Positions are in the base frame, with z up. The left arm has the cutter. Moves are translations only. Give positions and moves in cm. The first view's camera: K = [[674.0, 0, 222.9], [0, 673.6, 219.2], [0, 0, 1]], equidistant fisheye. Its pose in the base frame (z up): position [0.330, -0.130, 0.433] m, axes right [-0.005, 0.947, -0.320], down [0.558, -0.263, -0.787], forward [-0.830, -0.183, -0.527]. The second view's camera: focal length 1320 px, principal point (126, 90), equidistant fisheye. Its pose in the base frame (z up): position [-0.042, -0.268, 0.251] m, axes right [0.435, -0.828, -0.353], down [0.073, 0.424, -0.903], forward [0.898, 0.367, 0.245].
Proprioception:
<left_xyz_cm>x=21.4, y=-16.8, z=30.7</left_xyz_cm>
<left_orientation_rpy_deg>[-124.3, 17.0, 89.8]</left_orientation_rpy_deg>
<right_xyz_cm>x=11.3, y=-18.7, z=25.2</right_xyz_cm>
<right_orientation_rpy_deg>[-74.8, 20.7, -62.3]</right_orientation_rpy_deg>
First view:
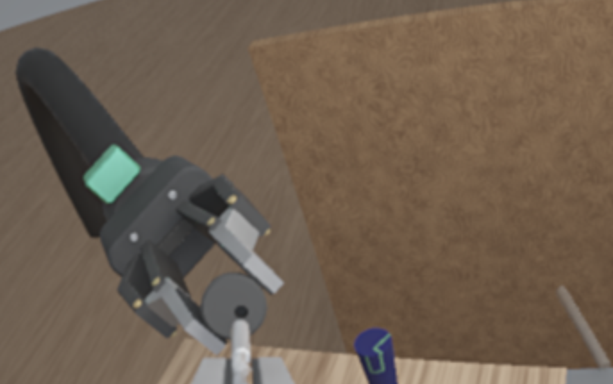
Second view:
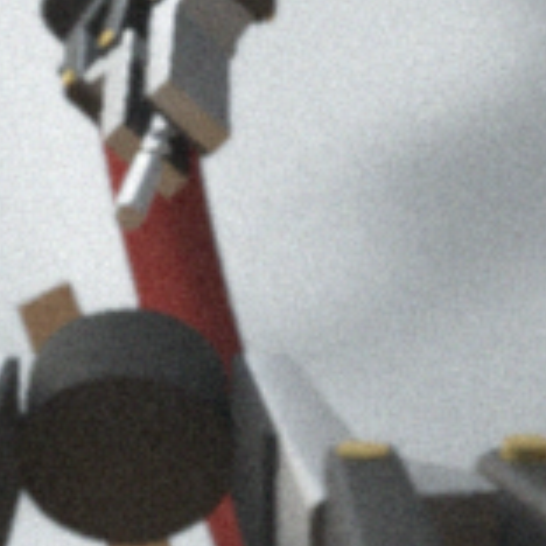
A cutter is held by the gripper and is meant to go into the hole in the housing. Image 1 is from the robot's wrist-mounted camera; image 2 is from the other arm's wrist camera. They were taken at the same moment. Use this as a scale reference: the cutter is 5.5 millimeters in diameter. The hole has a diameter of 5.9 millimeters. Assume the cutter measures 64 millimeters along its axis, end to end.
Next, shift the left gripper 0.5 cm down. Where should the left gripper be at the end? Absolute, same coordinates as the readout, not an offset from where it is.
x=21.4, y=-16.8, z=30.2
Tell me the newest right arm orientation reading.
[-74.8, 20.7, -62.3]
